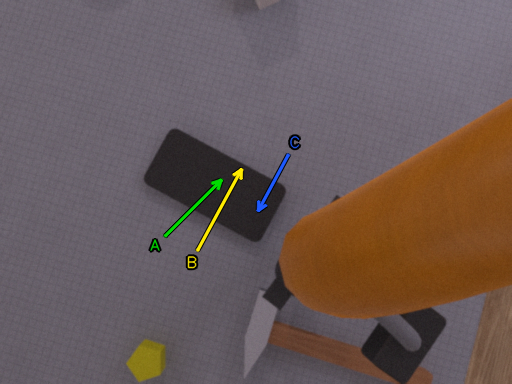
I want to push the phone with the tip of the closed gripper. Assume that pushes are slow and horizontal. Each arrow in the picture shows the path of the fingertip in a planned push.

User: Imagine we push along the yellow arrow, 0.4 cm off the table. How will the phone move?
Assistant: It slides, and turns counterclockwise by about 40° (seen from above).
